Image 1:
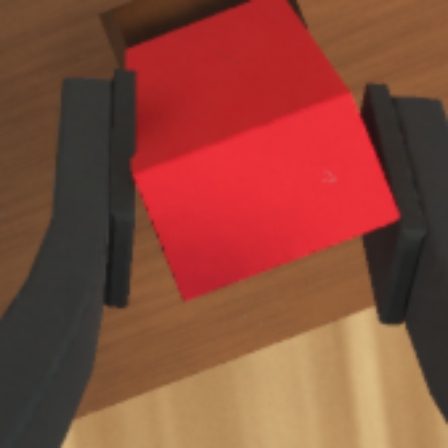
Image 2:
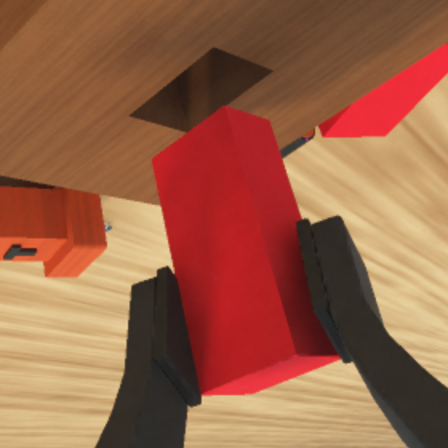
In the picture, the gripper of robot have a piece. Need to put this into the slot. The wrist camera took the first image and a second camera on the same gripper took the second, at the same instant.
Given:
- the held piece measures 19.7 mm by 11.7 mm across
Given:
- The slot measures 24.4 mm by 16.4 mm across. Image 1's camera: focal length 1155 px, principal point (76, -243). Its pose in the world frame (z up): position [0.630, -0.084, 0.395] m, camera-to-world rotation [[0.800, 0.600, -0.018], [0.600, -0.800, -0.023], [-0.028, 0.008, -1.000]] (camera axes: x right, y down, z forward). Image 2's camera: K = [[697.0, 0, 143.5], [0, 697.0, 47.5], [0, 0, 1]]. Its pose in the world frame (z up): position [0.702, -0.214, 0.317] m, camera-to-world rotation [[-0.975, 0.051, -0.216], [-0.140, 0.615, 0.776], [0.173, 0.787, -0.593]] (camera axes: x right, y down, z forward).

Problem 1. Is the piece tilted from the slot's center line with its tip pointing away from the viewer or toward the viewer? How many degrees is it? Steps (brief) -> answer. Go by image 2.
Tip at (209, 139)
30 mm back along its center line: (252, 303)
If it were straight, that would be at (252, 303)
The difference has a component of 0.0 px away from the viewer
At about 1.76 px/mm, that's 0.0 / 1.76 = 0.0 mm
Its back end leans asin(0.0 / 30) = 0° that way
Answer: 0°
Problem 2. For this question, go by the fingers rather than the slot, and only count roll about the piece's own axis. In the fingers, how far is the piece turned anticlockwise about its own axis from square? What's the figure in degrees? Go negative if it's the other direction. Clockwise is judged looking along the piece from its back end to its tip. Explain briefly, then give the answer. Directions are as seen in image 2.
Across its tip, its midline runs from (174, 163) to (247, 112)
Square in the fingers, that would run from (161, 157) to (259, 119)
So it's rolled about 25° anticlockwise
Answer: 25
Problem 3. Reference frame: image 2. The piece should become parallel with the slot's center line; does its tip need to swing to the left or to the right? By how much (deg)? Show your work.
Tip at (209, 139)
30 mm back along its center line: (252, 303)
If it were straight, that would be at (252, 303)
The difference has a component of 0.0 px to the right
At about 6.36 px/mm, that's 0.0 / 6.36 = 0.0 mm
Its back end leans asin(0.0 / 30) = 0° that way
Answer: 0°
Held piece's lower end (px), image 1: (220, 64)
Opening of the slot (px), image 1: (209, 38)
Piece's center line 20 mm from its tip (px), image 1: (238, 118)
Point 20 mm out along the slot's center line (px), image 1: (225, 83)
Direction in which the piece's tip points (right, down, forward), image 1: [0.03, -0.01, 1.00]
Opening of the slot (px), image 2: (200, 93)
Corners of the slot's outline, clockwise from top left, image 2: (128, 116), (213, 46), (274, 70), (188, 133)
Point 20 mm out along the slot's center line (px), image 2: (225, 188)
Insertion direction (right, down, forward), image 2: [-0.17, -0.79, 0.59]
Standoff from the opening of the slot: 10.2 mm
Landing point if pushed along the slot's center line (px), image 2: (197, 93)
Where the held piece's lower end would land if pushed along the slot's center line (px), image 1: (212, 43)
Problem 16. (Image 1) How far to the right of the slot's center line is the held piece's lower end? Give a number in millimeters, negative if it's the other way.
0.2
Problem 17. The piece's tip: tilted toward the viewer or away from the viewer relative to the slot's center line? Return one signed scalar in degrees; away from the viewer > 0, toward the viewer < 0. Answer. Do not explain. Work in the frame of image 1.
0
